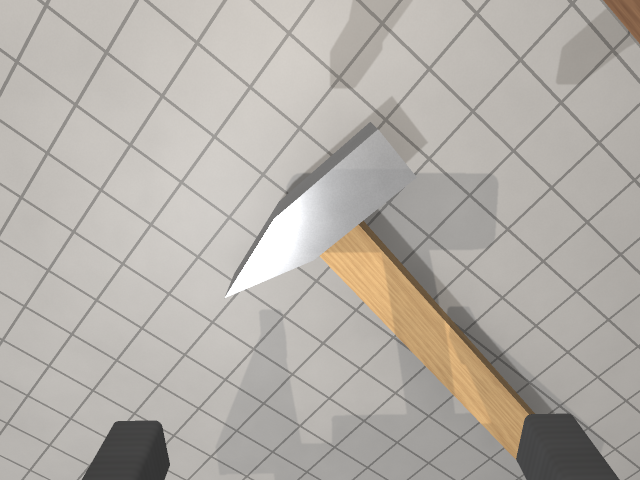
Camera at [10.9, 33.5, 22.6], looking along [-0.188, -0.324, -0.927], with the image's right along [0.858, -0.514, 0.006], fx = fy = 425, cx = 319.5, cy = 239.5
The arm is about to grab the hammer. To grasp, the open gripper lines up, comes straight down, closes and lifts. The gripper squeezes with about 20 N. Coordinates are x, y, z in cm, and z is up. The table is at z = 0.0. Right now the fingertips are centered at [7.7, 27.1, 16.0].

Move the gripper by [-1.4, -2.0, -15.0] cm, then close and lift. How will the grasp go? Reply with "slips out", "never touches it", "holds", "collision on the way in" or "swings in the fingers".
collision on the way in

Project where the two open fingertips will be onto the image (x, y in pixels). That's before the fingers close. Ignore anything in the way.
[257, 255] and [388, 252]
